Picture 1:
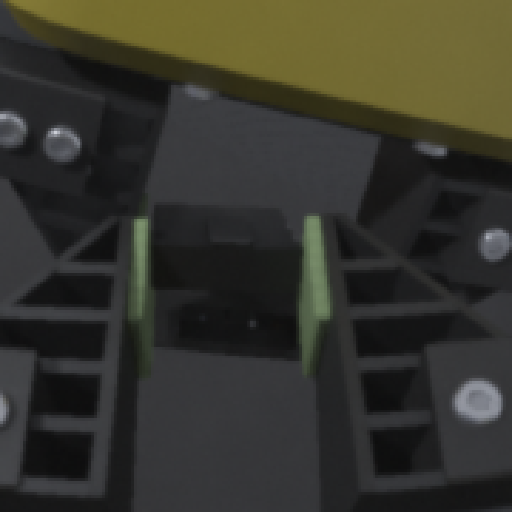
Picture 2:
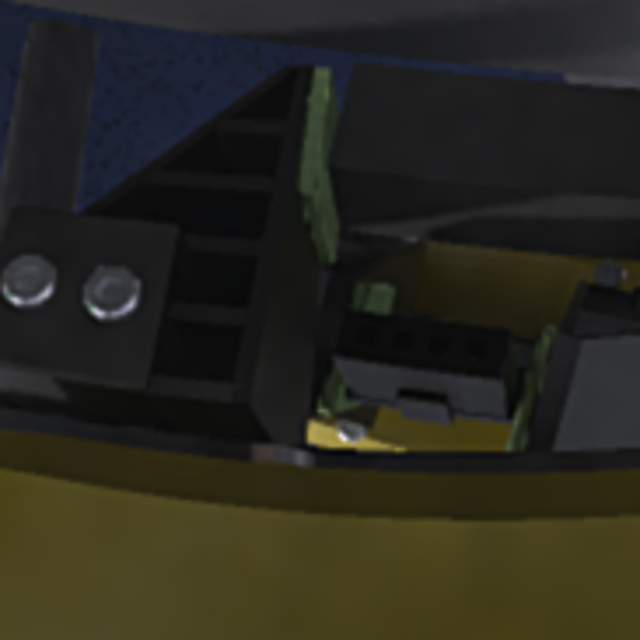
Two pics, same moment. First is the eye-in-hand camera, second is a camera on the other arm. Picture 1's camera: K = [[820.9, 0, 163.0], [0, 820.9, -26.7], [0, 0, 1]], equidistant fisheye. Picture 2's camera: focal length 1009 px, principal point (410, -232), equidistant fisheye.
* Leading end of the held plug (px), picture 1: (216, 224)
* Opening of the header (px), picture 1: (239, 327)
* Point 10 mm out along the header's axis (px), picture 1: (241, 362)
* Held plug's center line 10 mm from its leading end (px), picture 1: (224, 255)
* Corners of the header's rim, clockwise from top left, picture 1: (182, 303), (303, 316), (295, 349), (176, 337)
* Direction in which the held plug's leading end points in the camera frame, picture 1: [-0.05, -0.17, 0.98]
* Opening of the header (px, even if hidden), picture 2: (504, 204)
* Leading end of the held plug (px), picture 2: (420, 343)
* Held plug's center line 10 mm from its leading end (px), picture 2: (432, 376)
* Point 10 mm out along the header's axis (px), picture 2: (501, 242)
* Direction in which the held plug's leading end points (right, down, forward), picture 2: [-0.14, -0.84, -0.53]
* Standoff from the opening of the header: 1.2 mm
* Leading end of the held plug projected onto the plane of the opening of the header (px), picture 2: (420, 339)
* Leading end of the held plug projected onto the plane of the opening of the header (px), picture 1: (216, 220)
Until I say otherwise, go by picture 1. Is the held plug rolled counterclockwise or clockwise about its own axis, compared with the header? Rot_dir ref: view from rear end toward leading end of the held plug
Counterclockwise
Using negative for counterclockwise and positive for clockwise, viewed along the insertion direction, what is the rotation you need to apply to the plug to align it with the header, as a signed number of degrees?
+2°
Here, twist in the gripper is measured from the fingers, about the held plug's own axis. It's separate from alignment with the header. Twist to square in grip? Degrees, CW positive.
-6°
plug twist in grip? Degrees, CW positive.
+6°
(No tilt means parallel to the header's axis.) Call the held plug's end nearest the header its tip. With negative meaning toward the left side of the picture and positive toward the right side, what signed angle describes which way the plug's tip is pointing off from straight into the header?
-6°
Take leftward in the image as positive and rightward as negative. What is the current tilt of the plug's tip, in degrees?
6°
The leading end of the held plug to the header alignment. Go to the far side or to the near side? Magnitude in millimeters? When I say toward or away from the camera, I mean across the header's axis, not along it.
20.5 mm to the far side
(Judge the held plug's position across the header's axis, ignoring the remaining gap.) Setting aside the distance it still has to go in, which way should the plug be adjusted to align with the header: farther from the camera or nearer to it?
Farther
